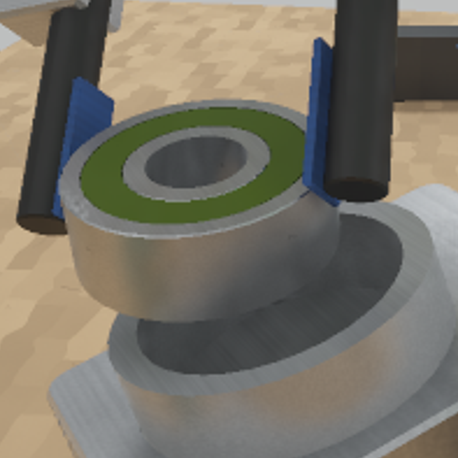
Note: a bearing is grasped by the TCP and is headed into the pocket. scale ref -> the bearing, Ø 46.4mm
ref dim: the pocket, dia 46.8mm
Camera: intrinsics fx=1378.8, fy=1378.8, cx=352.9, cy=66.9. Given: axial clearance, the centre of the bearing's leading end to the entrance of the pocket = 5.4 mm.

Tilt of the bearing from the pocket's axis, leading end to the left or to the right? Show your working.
Leading end at (208, 241)
10 mm back along its center line: (201, 192)
If it were straight, that would be at (189, 192)
The difference has a component of 11.0 px to the right
At about 5.88 px/mm, that's 11.0 / 5.88 = 1.9 mm
Its back end leans asin(1.9 / 10) = 11° that way, so its leading end points to the left
So: Left
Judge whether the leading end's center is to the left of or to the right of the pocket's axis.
Left
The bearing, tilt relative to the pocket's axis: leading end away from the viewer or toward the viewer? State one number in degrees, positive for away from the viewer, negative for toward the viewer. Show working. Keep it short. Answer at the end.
Leading end at (208, 241)
10 mm back along its center line: (201, 192)
If it were straight, that would be at (189, 192)
The difference has a component of 2.9 px toward the viewer
At about 2.28 px/mm, that's 2.9 / 2.28 = 1.3 mm
Its back end leans asin(1.3 / 10) = 7° that way, so its leading end points away from the viewer
So: 7
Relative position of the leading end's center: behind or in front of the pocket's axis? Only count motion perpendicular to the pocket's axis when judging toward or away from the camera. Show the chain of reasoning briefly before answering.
Leading end at (208, 241), pocket at (269, 287)
Gap along the axis ≈ 5.4 mm
Pushed straight in, it lands at (218, 267)
Its miss has a component of 37.5 px away from the viewer
Scale that way ≈ 2.66 px/mm
Offset = 37.5 / 2.66 = 14.1 mm
So: Behind
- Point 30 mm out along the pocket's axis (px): (209, 130)
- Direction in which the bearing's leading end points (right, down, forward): [0.08, 0.90, 0.43]
